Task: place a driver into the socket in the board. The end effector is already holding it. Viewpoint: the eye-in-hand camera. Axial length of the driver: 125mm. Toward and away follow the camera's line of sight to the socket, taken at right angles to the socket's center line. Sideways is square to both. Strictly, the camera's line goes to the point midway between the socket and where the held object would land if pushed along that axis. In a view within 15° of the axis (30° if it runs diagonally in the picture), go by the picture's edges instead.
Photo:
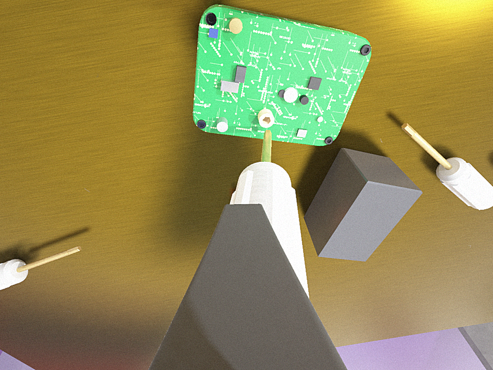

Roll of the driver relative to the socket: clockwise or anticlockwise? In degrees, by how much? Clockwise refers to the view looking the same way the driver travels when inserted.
Unclear from this view: probably between 4° anticlockwise and 37° anticlockwise. A closer look or another angle would help.
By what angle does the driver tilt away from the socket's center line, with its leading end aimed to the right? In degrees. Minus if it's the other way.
+7
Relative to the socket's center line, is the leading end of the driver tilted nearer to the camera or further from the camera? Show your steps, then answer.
If it were straight, the driver would be seen about 29° from end-on
It's seen about 18° from end-on
Its rear end leans 29 - 18 = 11° nearer to the camera, so its leading end points further from the camera
So: further
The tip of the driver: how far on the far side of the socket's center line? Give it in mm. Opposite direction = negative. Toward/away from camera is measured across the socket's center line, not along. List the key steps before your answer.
Leading end at [267, 133], socket at [266, 120]
Gap along the axis ≈ 0.6 mm
Pushed straight in, it lands at [267, 132]
Its miss has a component of 11.6 px further from the camera
Scale that way ≈ 1.53 px/mm
Offset = 11.6 / 1.53 = 7.6 mm
So: +7.6
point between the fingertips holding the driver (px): [244, 251]
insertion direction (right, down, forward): [-0.09, -0.61, 0.79]
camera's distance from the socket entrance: 16.2 cm
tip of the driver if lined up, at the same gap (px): [266, 121]
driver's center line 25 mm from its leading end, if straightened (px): [275, 155]
